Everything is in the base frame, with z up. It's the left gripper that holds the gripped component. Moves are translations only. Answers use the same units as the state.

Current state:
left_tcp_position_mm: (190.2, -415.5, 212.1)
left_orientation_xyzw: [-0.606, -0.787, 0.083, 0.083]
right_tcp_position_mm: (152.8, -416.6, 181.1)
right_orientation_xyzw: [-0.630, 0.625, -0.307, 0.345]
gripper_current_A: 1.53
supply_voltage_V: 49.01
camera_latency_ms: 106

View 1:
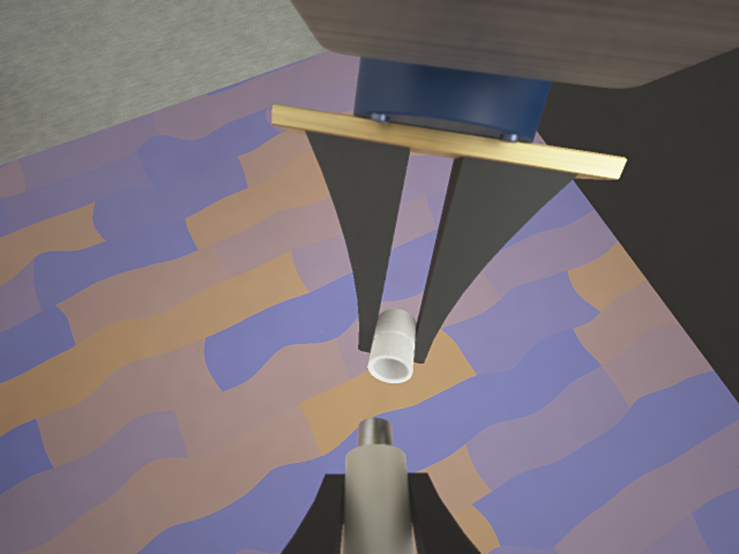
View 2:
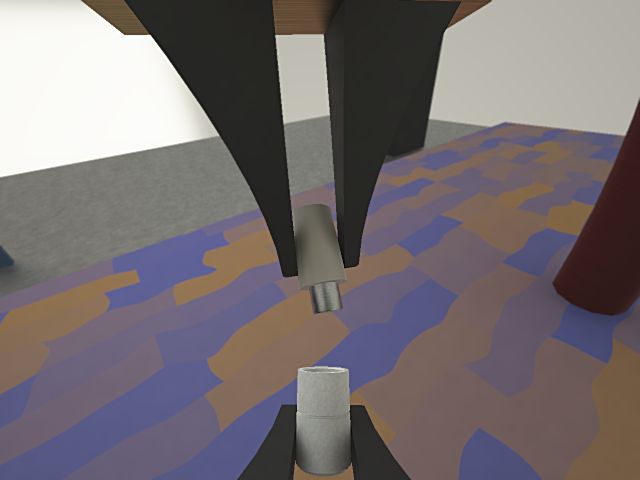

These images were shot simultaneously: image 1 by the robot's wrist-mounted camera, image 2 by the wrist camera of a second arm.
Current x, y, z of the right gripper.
(152.8, -416.6, 181.1)
